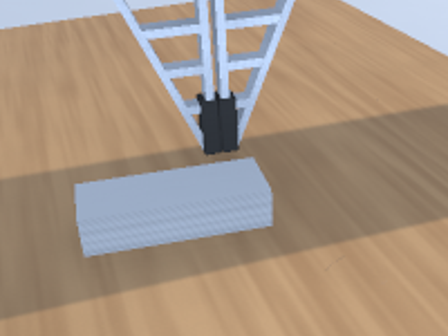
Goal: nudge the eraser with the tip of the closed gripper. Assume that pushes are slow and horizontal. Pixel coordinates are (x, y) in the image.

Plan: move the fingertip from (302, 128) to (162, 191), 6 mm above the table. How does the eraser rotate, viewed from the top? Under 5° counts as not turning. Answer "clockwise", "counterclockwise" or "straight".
straight
